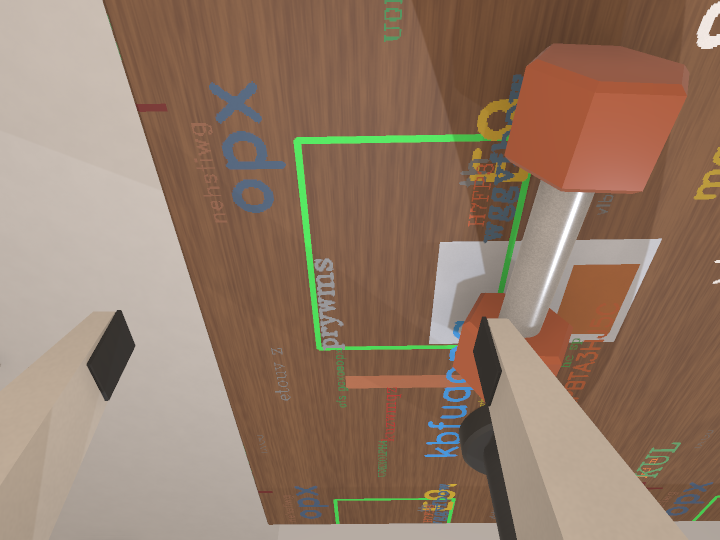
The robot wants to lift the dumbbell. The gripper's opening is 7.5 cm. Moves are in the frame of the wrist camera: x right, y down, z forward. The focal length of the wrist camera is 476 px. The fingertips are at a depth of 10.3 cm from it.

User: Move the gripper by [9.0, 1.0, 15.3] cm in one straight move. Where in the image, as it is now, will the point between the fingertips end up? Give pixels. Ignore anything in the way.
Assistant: [505, 313]

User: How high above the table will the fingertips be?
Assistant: 3.9 cm

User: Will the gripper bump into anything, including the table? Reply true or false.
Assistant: false
